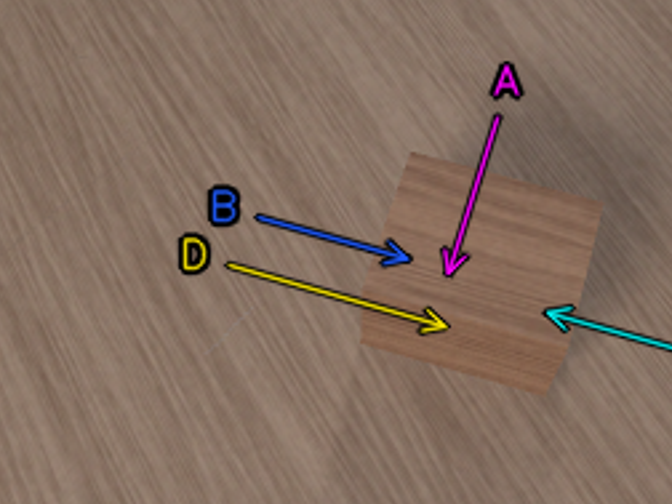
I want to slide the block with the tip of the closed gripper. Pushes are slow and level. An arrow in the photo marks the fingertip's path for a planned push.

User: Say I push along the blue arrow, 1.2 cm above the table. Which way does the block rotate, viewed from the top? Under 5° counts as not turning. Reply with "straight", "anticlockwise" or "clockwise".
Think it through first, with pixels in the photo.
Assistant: The push goes from [258, 217] to [407, 258].
In the photo, it goes mostly right.
The center of mass is at [478, 275].
The push's line passes through the center of mass.
Pushing right, through the center of mass, slides it with almost no turn.
Answer: straight
